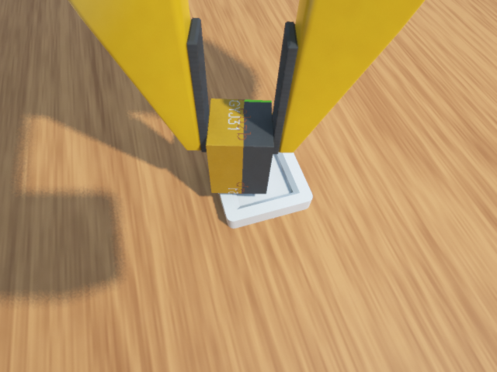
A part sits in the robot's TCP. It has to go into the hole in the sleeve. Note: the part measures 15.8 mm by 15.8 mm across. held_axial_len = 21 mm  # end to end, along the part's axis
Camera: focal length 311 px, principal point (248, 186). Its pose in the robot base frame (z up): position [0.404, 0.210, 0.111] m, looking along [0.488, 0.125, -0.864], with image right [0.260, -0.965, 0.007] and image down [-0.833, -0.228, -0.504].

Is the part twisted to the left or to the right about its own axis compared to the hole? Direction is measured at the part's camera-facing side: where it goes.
Left
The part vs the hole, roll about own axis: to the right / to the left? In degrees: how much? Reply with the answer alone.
Left, 16.8 degrees
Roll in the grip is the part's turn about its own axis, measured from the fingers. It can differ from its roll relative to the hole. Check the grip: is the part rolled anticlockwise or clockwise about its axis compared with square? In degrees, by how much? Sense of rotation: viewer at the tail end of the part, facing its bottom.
0.0 degrees
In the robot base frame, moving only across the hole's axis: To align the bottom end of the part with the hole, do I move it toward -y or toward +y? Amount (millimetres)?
-y, 6 mm
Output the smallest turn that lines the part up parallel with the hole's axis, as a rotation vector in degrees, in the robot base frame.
[-1, -3, 0]
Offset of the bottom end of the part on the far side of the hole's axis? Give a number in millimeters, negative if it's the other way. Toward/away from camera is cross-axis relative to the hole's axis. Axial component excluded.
-1
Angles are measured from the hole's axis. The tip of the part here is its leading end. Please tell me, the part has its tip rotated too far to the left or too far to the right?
Too far to the left.
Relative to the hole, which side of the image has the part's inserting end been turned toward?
Left
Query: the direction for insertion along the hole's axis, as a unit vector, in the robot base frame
[0.00, 0.00, -1.00]
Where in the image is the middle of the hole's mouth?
(258, 174)
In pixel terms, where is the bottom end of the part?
(239, 171)
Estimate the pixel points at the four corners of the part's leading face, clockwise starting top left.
(215, 150), (264, 152), (266, 194), (211, 193)
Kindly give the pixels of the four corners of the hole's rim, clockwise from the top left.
(225, 158), (275, 147), (293, 190), (240, 204)
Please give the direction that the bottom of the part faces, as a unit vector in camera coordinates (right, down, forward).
[-0.04, 0.54, 0.84]
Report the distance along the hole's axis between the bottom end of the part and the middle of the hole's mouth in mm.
2 mm
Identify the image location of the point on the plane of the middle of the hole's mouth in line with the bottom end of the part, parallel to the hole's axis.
(239, 175)
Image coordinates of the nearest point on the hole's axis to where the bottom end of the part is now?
(259, 170)
